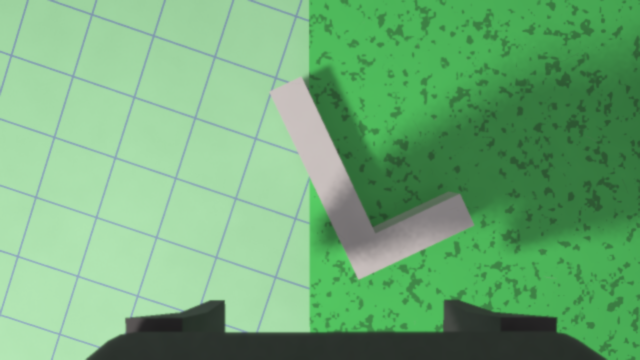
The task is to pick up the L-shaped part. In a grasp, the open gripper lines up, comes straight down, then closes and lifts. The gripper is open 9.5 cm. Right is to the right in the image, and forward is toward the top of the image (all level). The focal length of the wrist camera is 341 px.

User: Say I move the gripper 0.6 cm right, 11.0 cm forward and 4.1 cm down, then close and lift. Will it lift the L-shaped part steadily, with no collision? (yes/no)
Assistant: yes

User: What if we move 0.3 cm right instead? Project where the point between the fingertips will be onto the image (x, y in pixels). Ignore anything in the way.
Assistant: (341, 315)
